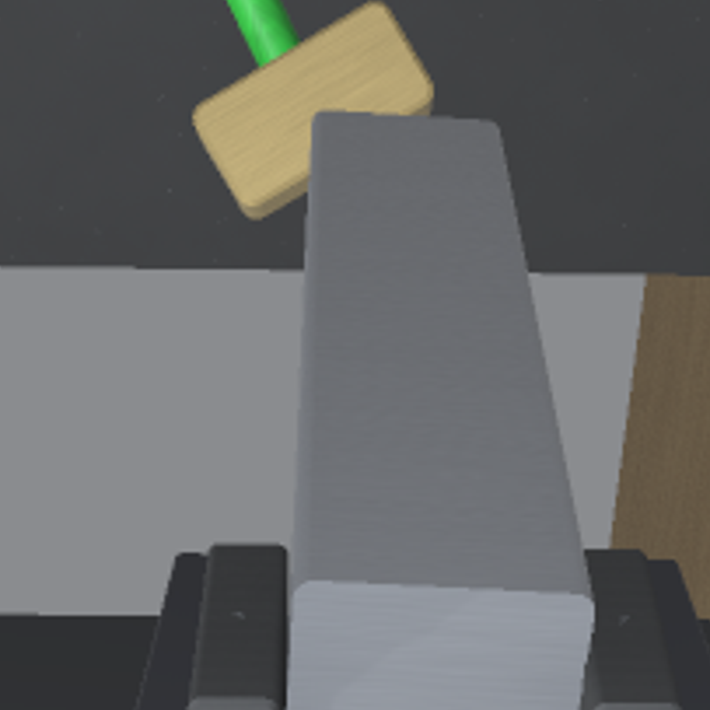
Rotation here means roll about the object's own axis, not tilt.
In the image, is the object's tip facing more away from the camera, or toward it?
away

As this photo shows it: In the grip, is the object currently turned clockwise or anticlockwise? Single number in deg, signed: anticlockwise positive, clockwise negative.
-3

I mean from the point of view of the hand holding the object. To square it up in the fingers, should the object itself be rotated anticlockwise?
yes
